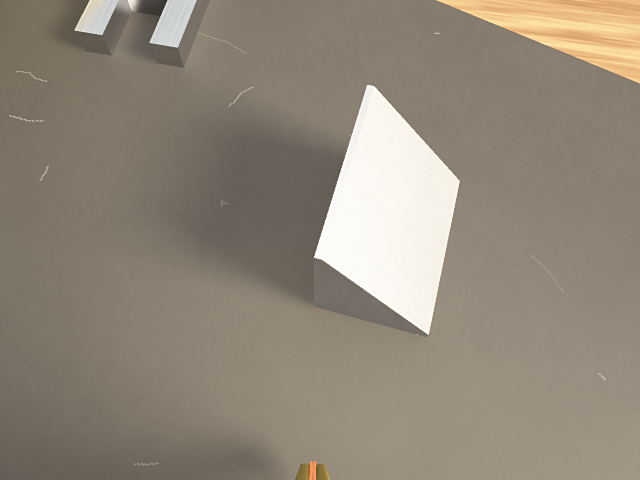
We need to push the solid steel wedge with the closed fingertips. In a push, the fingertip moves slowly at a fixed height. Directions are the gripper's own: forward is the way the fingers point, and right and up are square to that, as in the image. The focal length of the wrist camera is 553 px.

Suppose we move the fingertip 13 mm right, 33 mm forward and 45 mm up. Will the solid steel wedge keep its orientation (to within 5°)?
Yes

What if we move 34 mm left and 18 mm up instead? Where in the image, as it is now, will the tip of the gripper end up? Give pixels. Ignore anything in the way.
(182, 409)

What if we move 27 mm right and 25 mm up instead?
(422, 394)
